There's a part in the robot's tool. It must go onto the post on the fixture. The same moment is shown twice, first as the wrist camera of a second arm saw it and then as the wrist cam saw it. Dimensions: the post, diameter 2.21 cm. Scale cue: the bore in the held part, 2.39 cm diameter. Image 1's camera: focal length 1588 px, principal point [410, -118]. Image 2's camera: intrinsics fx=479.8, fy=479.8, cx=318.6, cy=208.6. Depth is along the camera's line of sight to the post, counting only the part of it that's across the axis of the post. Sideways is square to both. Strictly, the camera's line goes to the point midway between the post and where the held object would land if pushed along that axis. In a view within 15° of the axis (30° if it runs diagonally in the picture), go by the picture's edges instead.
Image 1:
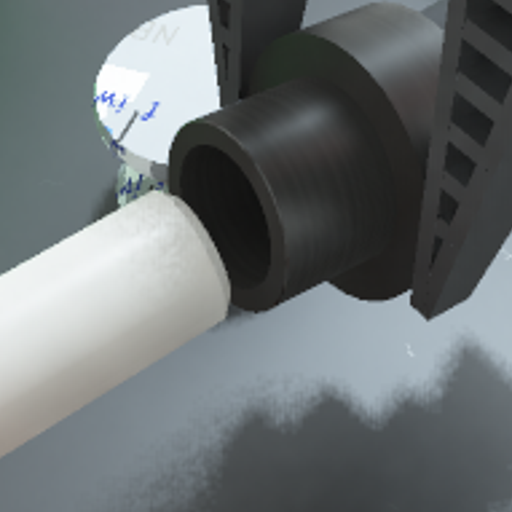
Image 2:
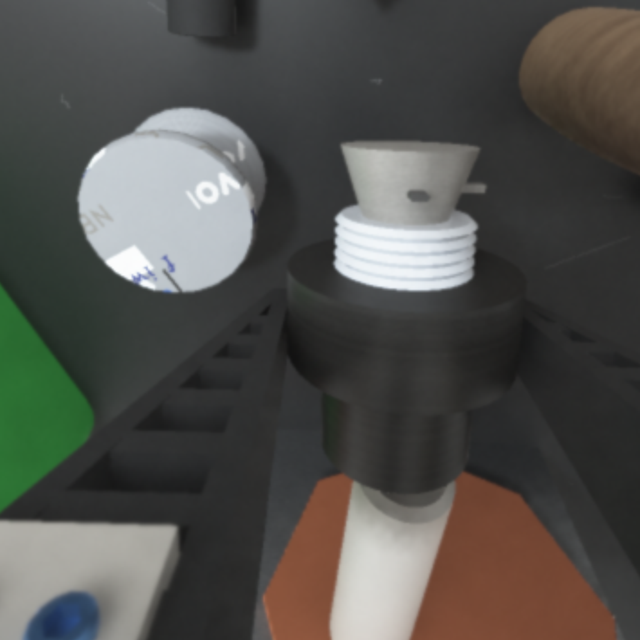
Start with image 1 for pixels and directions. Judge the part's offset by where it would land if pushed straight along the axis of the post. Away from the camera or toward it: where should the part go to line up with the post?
Toward it

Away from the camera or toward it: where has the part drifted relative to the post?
Away from it

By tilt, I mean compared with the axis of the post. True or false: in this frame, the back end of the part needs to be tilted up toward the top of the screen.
True

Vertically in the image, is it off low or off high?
High

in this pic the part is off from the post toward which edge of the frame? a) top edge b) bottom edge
a

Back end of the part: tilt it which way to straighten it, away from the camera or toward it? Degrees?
Toward the camera, 13°

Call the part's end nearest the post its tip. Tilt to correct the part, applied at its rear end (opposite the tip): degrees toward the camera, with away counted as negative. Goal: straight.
13°
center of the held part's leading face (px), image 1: [224, 217]
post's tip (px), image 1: [198, 248]
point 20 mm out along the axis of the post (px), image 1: [306, 184]
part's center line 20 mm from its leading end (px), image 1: [323, 172]
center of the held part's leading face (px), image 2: [392, 438]
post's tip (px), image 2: [406, 467]
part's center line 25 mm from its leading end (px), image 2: [398, 332]
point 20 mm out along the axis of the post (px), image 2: [421, 402]
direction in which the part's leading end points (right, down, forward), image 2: [-0.02, 0.98, 0.21]
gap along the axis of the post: 6.9 mm
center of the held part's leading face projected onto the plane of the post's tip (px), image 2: [388, 459]
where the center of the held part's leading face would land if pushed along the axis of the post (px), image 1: [186, 239]

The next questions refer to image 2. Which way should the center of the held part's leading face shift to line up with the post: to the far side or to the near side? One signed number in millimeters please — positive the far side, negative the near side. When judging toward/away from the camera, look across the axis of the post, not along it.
-0.4
